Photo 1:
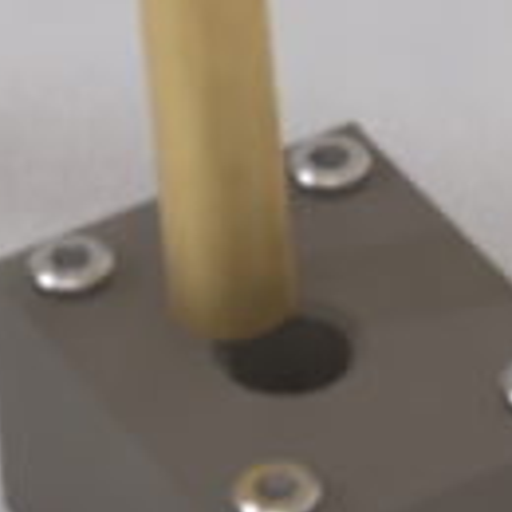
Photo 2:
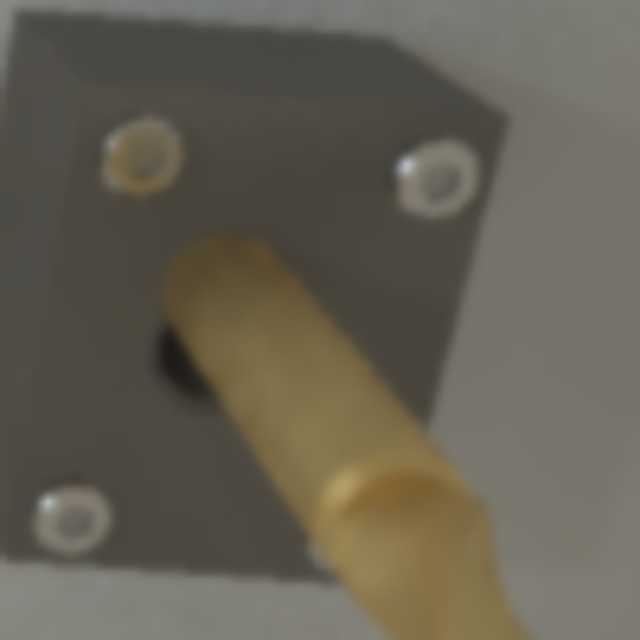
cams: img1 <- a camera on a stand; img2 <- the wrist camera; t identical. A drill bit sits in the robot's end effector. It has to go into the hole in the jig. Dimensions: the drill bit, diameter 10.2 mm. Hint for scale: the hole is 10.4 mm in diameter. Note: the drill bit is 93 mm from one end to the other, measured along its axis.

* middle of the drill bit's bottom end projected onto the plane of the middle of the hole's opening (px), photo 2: [218, 284]
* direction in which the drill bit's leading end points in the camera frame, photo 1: [0.04, 0.81, 0.58]
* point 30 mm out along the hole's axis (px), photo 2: [354, 521]
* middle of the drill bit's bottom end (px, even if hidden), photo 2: [220, 285]
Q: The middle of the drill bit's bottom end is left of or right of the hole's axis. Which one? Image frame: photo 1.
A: left
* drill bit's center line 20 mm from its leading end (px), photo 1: [214, 117]
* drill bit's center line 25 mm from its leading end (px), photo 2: [315, 413]
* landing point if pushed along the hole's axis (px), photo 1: [234, 311]
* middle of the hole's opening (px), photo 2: [222, 352]
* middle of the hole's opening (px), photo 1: [288, 346]
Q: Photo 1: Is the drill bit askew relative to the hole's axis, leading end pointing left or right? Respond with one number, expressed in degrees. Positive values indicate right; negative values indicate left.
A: 2
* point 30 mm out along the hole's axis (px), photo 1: [273, 49]
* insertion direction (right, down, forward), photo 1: [0.01, 0.83, 0.56]
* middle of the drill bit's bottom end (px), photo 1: [234, 308]
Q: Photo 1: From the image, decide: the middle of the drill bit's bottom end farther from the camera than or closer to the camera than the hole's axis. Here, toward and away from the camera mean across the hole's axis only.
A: farther
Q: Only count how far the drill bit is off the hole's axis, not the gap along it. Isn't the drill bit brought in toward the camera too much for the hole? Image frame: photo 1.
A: No
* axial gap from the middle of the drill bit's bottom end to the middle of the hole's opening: 0.3 mm
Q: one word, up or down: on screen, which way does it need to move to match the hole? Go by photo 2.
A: down
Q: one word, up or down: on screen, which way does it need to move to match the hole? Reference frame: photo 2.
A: down
